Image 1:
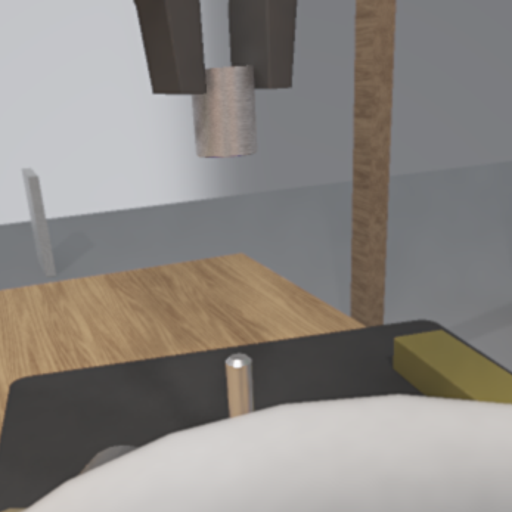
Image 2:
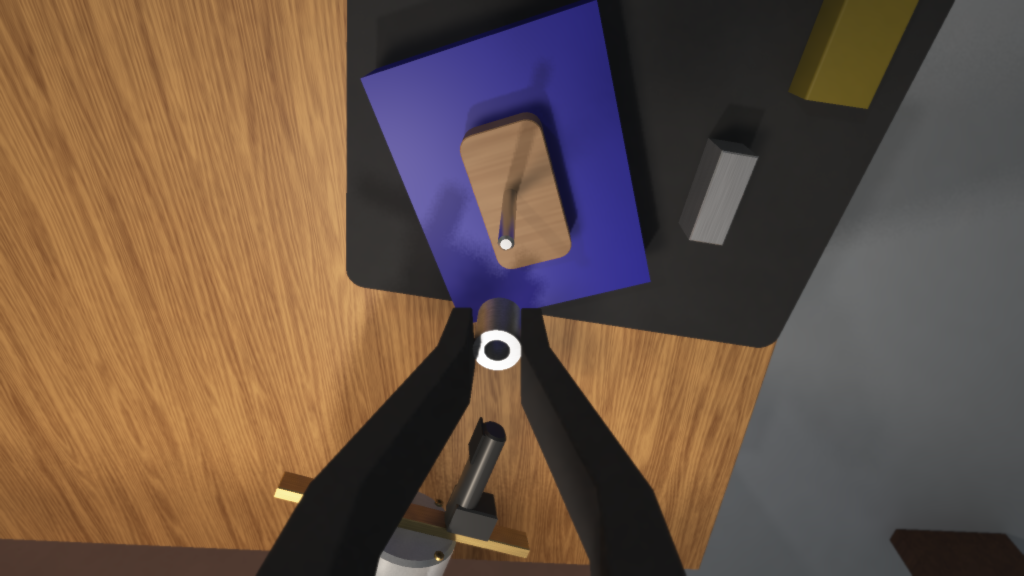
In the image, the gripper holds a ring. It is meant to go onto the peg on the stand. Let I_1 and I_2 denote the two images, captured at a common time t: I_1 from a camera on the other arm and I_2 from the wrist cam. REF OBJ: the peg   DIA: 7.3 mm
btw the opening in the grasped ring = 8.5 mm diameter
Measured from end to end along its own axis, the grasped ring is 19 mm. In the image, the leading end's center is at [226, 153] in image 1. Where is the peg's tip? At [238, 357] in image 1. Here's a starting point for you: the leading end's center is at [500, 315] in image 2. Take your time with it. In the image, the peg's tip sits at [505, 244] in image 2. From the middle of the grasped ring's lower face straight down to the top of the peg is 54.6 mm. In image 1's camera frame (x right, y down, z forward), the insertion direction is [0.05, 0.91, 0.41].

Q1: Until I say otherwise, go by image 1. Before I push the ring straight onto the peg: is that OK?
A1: Yes. It's lined up and straight, so guide it straight on.

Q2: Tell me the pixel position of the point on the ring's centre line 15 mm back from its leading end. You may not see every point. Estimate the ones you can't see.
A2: [222, 87]

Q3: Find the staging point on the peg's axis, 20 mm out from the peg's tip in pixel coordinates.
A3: [234, 288]

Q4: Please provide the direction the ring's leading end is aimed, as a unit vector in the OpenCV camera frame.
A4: [0.05, 0.91, 0.41]

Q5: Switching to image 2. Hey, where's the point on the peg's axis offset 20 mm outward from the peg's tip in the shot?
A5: [504, 266]

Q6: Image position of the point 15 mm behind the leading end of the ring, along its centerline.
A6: [497, 342]

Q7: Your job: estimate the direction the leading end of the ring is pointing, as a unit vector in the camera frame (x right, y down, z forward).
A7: [0.04, -0.51, 0.86]

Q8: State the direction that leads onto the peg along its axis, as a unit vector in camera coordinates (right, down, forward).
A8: [0.04, -0.51, 0.86]

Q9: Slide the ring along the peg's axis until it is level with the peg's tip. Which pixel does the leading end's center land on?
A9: [505, 245]

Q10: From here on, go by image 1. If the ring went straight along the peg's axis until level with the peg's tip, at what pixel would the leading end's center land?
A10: [238, 357]
